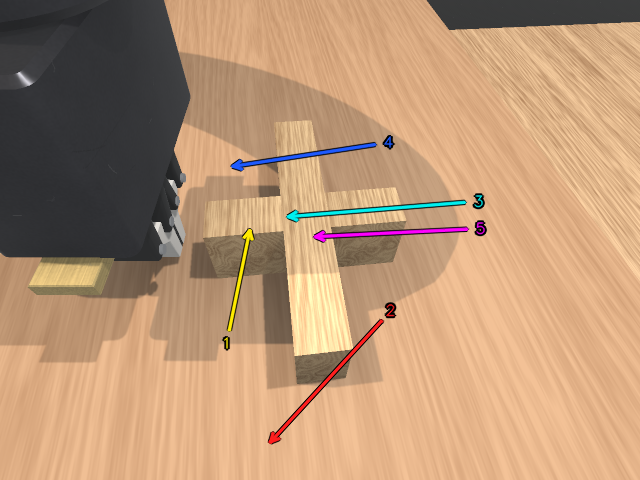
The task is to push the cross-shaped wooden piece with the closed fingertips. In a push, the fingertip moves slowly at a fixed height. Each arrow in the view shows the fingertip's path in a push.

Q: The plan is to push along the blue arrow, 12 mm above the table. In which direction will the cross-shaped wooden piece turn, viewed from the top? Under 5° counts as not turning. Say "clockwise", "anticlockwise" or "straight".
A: anticlockwise
